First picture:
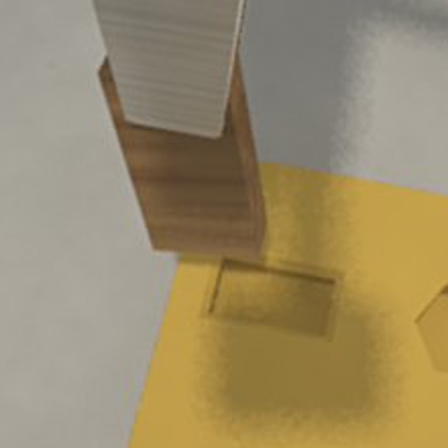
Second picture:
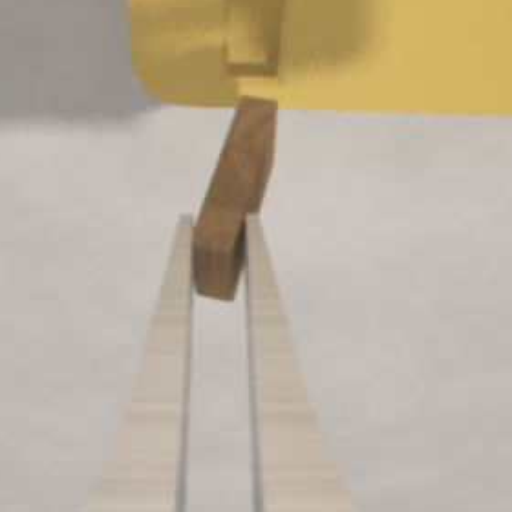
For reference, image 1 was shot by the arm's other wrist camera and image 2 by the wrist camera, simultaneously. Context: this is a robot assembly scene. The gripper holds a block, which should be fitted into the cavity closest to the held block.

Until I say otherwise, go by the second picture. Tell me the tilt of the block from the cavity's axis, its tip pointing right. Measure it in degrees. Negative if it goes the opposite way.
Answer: 16
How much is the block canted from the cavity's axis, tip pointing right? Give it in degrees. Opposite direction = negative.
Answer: 16
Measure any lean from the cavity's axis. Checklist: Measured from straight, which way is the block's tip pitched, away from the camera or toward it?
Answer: The tip is pitched 9° toward the camera.
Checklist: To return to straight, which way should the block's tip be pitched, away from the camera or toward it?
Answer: The tip should be pitched 9° away from the camera.
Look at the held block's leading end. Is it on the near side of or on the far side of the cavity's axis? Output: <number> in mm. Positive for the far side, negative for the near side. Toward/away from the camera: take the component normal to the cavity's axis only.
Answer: 14.7
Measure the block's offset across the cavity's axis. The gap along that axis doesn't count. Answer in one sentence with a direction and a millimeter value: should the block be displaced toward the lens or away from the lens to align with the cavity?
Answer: It should be displaced 14.7 mm toward the lens.
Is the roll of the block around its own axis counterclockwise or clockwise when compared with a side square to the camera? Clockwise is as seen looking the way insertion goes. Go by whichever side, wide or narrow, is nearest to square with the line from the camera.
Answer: counterclockwise
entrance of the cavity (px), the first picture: x=272, y=293
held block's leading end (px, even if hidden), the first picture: x=211, y=239
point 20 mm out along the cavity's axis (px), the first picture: x=275, y=260
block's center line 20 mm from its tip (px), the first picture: x=195, y=175
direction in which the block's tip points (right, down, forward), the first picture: [0.18, 0.66, 0.72]
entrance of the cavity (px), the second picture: x=255, y=35
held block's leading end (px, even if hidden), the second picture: x=259, y=127
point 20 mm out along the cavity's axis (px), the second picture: x=258, y=69
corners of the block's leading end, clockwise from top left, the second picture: x=245, y=95, x=275, y=100, x=271, y=157, x=244, y=152
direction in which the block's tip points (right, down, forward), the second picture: [0.26, -0.80, 0.54]
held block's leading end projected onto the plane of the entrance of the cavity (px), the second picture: x=255, y=79
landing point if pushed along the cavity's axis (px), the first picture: x=215, y=285
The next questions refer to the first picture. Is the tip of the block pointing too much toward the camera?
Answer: Yes
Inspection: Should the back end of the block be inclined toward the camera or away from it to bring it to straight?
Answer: The back end should be inclined 17° toward the camera.
